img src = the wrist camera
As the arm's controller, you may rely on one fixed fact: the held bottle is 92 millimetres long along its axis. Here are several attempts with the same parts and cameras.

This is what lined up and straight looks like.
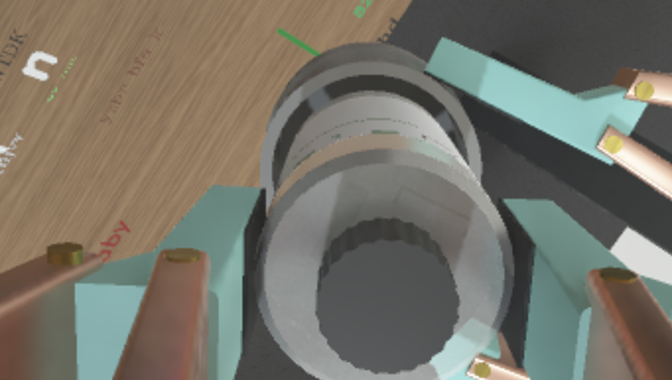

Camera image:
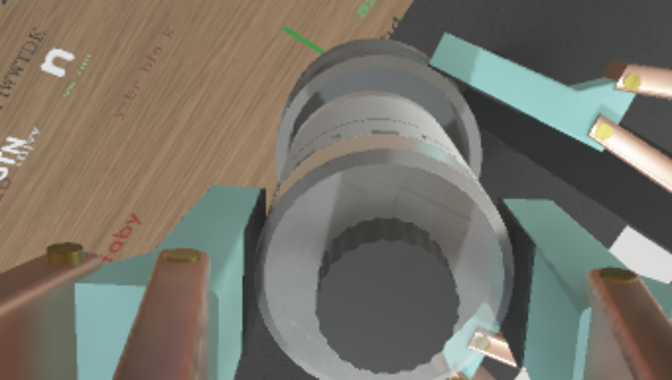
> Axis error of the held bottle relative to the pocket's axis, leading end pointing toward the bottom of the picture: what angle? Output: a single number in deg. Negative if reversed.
0
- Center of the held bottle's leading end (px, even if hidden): (370, 173)
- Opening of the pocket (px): (378, 159)

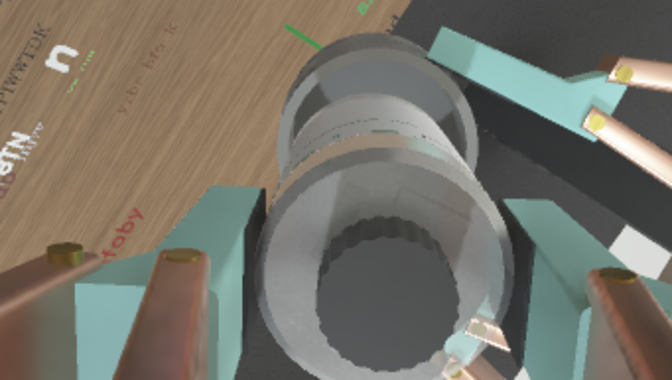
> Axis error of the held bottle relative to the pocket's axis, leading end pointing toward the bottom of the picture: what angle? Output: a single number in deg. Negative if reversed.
1
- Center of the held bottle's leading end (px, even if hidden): (370, 175)
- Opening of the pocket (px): (377, 149)

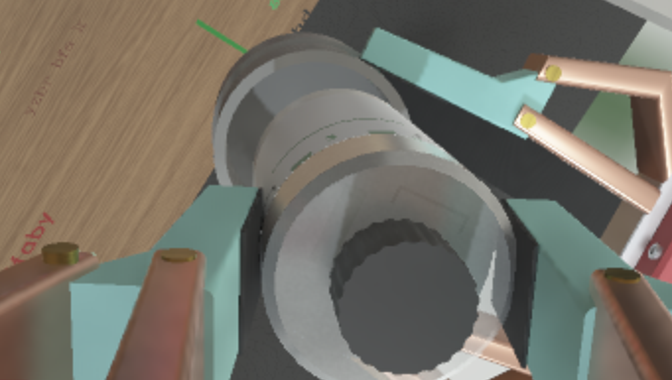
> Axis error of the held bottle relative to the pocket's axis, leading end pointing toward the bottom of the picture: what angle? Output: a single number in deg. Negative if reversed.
0
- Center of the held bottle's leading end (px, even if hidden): (336, 171)
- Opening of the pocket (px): (315, 151)

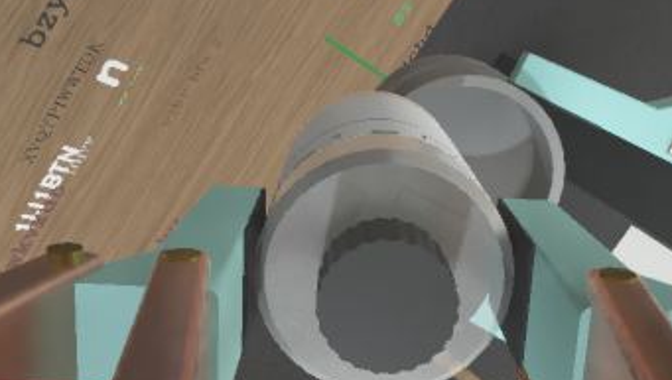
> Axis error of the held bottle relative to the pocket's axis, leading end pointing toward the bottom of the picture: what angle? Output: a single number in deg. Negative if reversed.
0
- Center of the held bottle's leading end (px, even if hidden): (370, 173)
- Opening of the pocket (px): (464, 174)

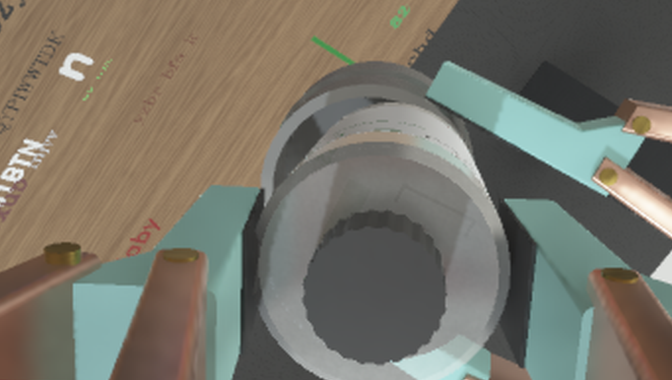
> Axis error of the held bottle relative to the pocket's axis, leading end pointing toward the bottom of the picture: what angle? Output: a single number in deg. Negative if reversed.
3
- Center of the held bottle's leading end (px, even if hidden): (391, 185)
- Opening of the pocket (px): (367, 192)

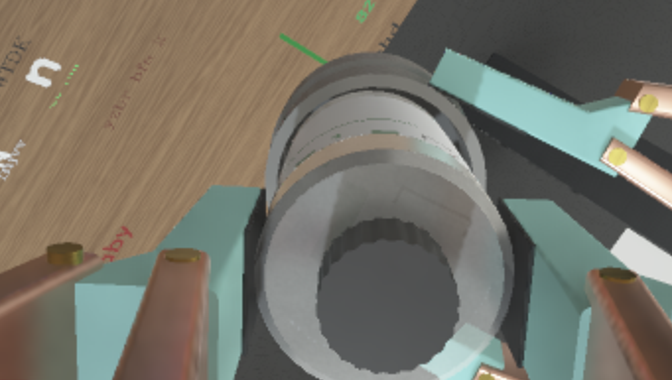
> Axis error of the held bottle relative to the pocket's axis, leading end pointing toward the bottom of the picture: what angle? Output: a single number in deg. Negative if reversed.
0
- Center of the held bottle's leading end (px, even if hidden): (369, 173)
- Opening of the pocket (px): (375, 185)

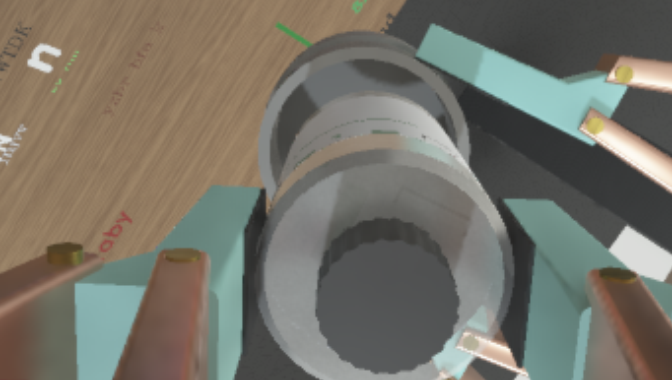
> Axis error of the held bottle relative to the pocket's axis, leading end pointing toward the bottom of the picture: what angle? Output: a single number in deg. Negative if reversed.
0
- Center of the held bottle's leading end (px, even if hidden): (370, 173)
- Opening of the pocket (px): (363, 153)
